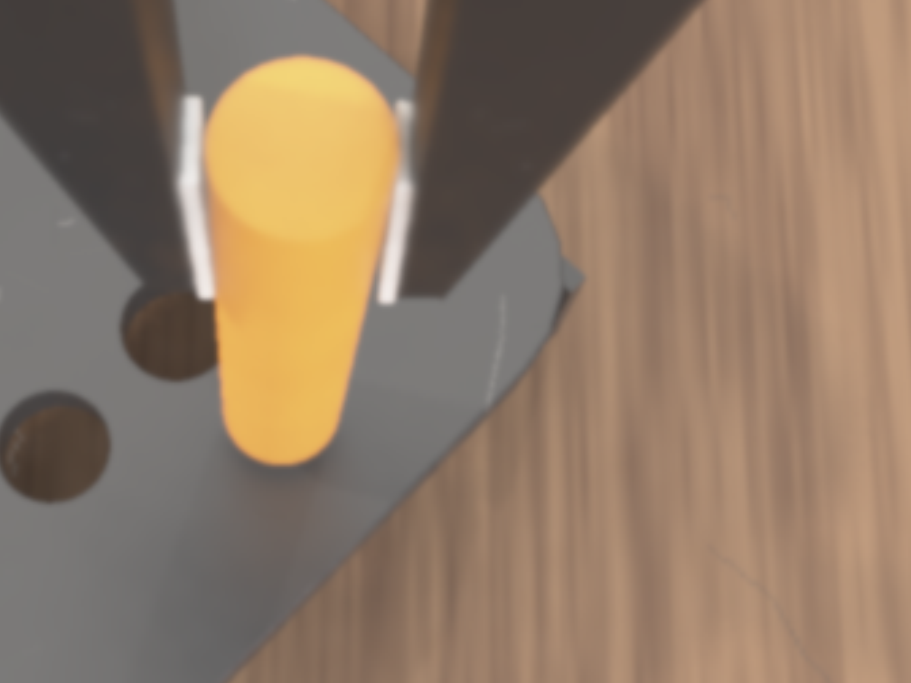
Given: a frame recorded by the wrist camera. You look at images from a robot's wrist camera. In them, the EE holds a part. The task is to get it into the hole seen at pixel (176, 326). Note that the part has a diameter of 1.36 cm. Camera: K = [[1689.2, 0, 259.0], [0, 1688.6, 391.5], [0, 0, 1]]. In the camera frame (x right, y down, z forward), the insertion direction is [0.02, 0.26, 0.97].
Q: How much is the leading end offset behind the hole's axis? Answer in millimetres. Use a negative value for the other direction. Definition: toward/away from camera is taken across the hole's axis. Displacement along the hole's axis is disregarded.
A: -13
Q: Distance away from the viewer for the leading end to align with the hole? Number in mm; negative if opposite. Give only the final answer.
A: 13
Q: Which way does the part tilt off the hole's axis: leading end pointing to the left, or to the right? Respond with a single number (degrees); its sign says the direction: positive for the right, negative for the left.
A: -1.0
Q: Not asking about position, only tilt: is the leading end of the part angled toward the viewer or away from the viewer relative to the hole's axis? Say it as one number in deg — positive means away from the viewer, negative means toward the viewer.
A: 2.0
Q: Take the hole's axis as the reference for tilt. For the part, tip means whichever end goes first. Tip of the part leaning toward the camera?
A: No
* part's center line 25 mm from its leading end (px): [285, 354]
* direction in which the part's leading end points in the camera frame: [-0.01, 0.23, 0.97]
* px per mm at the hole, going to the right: 8.2
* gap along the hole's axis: 5 mm
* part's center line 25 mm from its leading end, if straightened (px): [280, 347]
